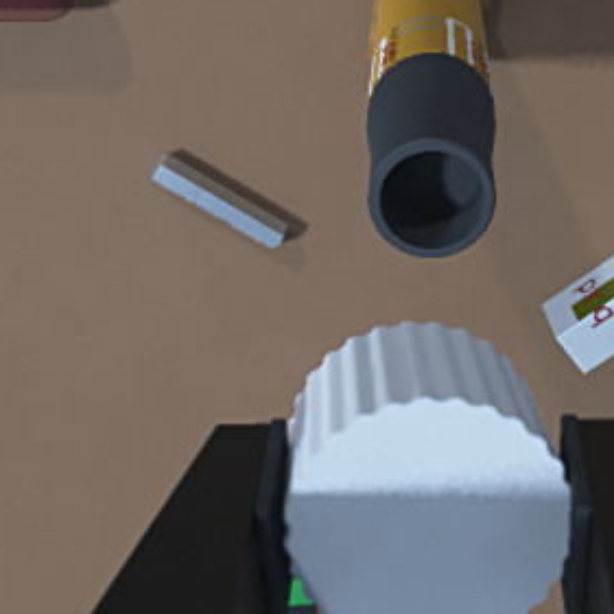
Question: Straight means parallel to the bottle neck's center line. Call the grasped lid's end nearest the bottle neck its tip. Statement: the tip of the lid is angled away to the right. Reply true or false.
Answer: false
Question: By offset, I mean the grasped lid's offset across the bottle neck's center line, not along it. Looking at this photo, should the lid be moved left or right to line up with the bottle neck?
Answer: It should be moved right.
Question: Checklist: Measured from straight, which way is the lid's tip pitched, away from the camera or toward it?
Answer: The tip is pitched 10° away from the camera.
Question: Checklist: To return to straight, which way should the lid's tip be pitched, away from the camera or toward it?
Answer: The tip should be pitched 10° toward the camera.
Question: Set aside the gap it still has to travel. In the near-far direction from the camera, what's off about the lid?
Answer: It's too near the camera.
